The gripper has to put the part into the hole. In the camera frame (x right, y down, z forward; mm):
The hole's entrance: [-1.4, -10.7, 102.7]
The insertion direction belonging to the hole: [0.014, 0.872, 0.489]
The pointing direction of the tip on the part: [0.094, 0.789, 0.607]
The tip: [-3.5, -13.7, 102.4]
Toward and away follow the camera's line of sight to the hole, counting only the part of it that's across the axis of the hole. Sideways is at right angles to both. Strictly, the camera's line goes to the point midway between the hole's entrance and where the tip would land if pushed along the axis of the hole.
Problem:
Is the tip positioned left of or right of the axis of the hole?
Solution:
left
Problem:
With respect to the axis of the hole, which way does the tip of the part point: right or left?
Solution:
right
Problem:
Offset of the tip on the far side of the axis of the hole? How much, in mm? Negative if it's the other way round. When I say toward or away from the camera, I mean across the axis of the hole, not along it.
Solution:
+1
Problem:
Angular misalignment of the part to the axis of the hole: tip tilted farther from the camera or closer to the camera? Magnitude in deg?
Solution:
farther, 8 degrees
